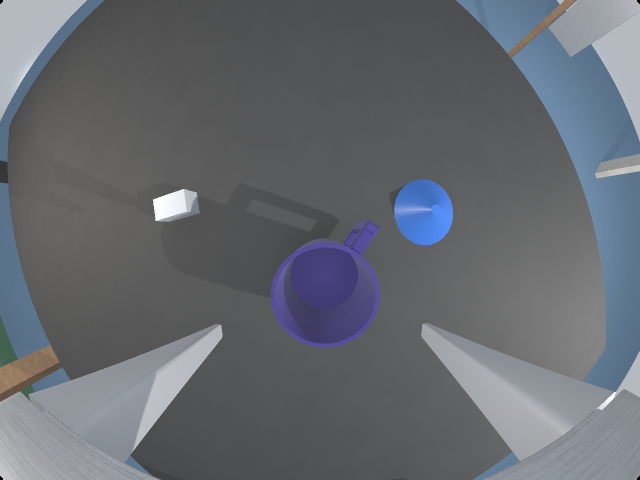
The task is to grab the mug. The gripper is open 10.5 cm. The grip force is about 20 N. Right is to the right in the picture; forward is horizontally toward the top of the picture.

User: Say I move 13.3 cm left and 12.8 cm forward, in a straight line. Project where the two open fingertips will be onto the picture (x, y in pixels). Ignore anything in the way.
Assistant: (79, 135) and (182, 100)

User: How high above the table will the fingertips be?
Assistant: 17.1 cm

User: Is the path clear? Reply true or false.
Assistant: true

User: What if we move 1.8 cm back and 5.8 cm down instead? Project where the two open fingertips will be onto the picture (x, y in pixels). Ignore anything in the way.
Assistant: (252, 323) and (390, 323)

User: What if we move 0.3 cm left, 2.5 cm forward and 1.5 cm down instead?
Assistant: (223, 279) and (410, 278)

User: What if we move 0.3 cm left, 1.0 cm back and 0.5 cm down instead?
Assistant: (221, 342) and (410, 342)

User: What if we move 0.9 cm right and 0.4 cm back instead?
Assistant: (238, 339) and (435, 335)

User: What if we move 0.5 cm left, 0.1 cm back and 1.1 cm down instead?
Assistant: (220, 323) and (405, 324)

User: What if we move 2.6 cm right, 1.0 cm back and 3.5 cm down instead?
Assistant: (280, 327) and (435, 321)

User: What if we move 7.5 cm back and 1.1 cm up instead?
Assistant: (235, 442) and (407, 442)

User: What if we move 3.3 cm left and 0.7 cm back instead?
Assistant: (173, 335) and (360, 346)
